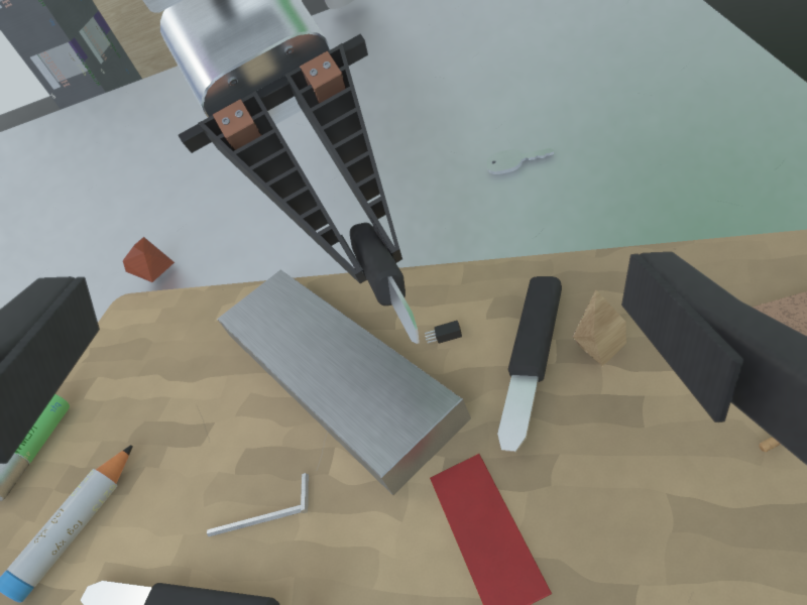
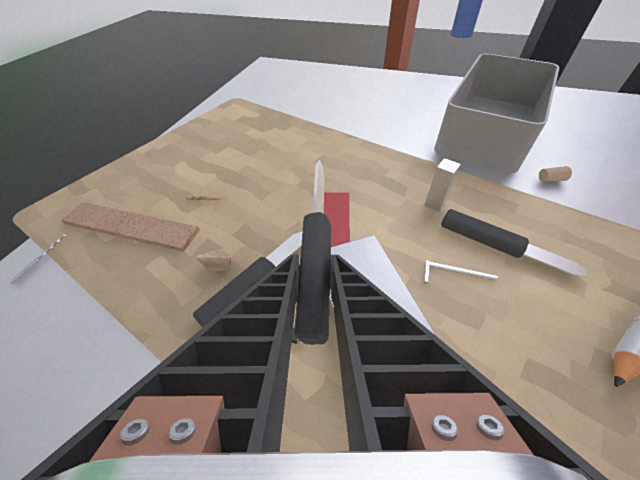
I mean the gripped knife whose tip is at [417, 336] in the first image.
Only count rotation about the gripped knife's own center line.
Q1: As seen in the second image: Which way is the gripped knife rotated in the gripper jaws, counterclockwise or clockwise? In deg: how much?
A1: counterclockwise, 18°
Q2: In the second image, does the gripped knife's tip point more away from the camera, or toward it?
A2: away
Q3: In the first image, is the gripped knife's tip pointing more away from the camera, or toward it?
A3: toward
